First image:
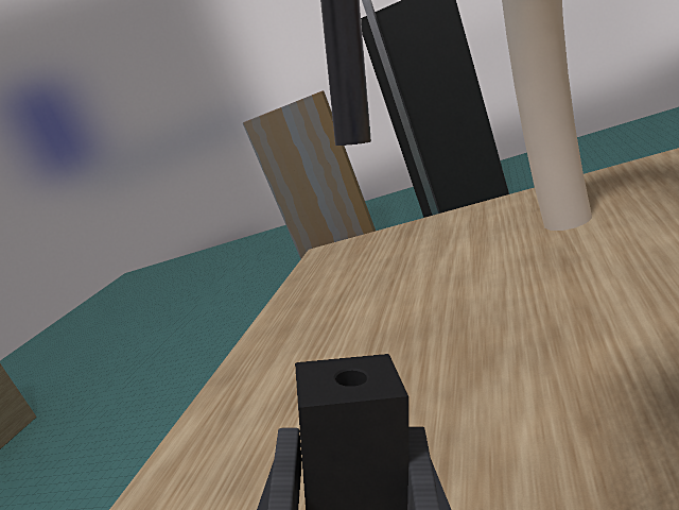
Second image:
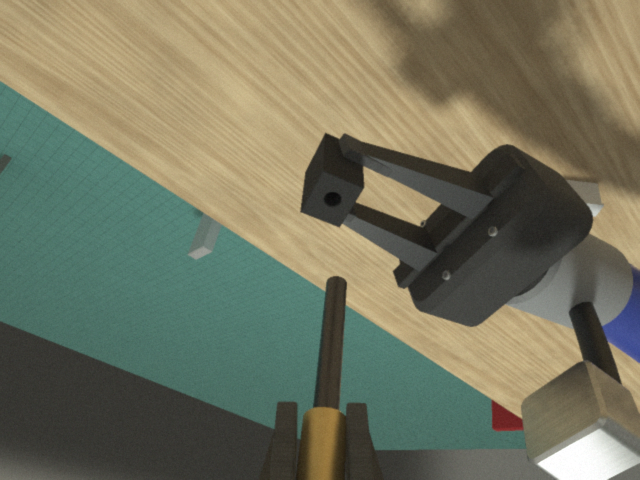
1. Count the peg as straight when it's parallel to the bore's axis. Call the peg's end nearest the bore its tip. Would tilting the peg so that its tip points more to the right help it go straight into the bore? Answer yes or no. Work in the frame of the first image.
no
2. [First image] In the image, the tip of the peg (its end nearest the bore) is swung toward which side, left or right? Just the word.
right
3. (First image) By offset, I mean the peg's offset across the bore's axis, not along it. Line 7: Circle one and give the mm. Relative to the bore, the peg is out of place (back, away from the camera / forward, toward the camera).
Forward, toward the camera, 1.5 mm
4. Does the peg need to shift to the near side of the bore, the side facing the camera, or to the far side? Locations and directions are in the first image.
far
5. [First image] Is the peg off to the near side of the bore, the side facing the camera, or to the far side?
near
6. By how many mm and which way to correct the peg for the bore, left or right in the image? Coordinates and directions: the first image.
2.1 mm left
